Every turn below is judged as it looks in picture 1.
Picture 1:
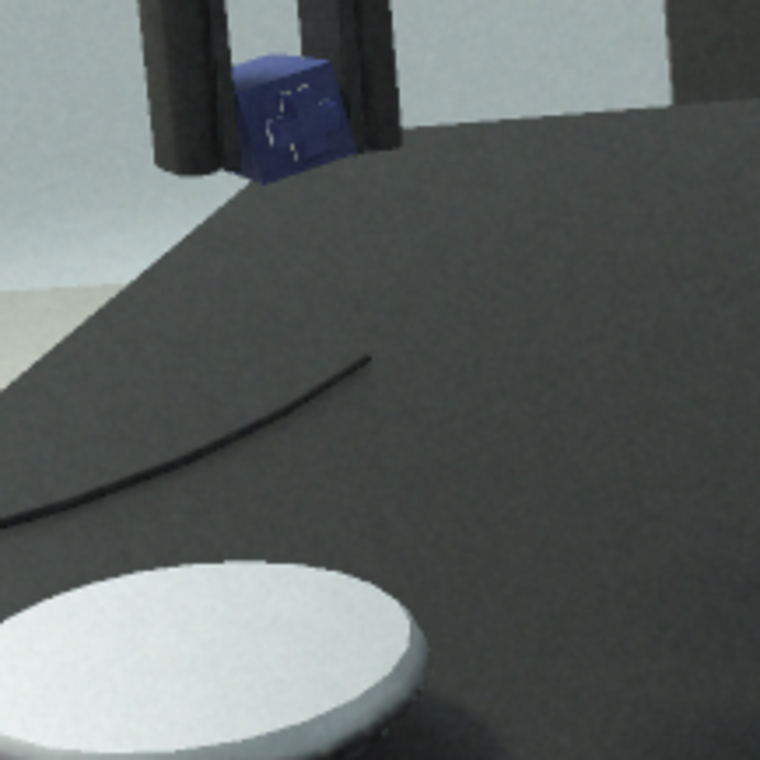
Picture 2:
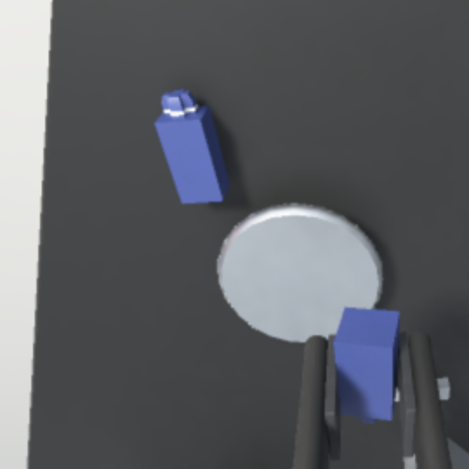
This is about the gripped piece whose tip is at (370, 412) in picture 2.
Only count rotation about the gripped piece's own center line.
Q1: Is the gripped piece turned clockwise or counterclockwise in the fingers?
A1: Counterclockwise
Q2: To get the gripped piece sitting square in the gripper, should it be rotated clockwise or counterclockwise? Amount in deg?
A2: 11° clockwise
